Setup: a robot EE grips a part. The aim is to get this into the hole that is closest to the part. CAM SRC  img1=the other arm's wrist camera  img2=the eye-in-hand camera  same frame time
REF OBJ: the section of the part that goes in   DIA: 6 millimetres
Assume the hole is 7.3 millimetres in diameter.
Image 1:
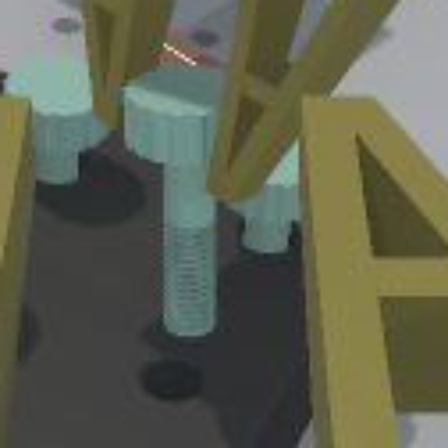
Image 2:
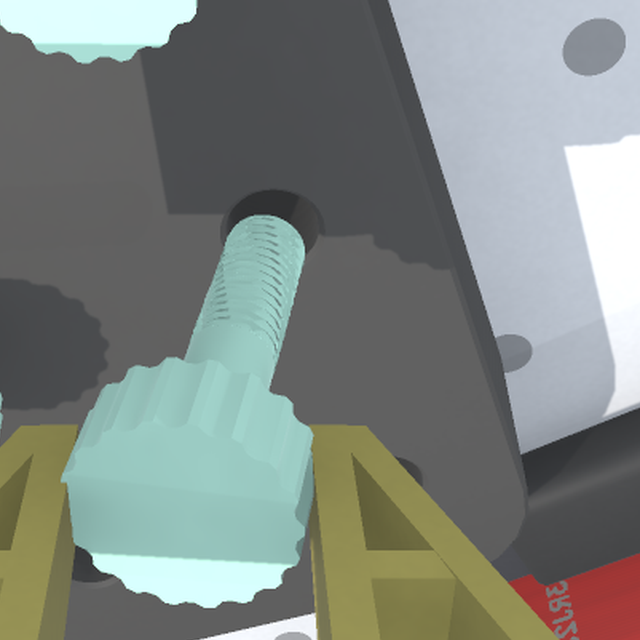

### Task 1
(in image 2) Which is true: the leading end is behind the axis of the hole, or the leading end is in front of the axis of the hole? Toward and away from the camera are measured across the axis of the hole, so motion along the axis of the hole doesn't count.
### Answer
In front

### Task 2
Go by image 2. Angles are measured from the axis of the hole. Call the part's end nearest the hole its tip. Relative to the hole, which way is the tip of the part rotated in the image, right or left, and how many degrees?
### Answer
Right, 10 degrees

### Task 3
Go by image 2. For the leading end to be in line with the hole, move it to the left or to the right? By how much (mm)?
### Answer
0.5 mm right

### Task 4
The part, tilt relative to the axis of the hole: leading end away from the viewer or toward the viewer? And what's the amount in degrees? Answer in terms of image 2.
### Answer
5° away

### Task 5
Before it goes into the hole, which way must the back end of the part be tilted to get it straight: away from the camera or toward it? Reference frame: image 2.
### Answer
The back end must be tilted 5° away from the camera.

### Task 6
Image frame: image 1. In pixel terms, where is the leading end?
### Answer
[189, 325]

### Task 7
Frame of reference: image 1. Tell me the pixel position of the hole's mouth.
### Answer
[172, 377]

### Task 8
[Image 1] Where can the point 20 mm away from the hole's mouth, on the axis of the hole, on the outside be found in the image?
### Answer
[184, 242]

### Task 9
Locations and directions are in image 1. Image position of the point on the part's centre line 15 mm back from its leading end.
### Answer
[189, 208]

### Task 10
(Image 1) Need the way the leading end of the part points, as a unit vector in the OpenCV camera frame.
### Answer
[0.00, 0.90, 0.43]

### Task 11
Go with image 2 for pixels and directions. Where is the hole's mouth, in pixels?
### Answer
[272, 232]

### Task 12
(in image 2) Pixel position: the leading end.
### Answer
[266, 248]

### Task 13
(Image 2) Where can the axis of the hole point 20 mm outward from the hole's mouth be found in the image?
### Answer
[277, 410]

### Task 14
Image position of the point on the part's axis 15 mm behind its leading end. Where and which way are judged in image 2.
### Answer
[227, 370]

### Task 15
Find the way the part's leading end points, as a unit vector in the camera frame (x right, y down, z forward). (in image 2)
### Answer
[0.19, -0.66, 0.72]

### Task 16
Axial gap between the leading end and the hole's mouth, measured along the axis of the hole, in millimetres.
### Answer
6.0 mm

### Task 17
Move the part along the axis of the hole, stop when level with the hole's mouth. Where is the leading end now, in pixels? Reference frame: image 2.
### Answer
[265, 200]

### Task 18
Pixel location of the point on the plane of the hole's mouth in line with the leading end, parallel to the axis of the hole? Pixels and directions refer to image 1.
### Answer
[186, 363]

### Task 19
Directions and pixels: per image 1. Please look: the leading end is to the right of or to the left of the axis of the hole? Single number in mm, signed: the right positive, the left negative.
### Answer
1.5

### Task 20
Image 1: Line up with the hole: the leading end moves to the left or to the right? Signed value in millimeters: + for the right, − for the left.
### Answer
-1.5

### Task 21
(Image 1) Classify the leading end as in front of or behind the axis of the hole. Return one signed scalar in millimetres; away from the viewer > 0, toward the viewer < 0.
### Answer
2.6

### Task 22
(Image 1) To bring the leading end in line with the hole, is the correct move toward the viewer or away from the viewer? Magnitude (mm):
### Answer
2.6 mm toward
